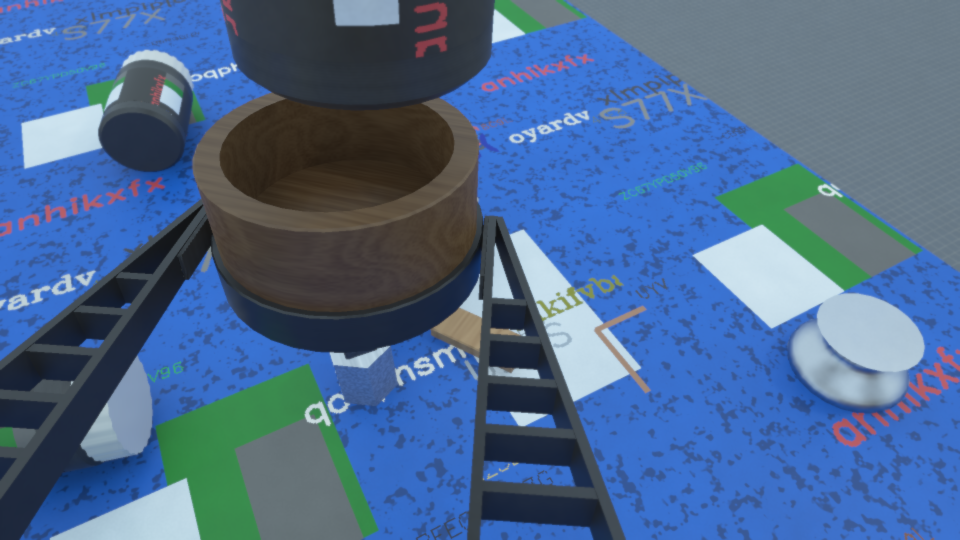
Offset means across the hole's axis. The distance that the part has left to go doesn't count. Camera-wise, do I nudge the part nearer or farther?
farther
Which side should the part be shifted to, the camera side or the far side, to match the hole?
The far side, 3 mm.
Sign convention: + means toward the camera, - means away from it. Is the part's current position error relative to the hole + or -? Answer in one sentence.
The error is +.
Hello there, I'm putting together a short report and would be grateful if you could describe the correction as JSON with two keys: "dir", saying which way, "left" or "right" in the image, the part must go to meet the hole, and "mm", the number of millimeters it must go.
{"dir": "left", "mm": 7}
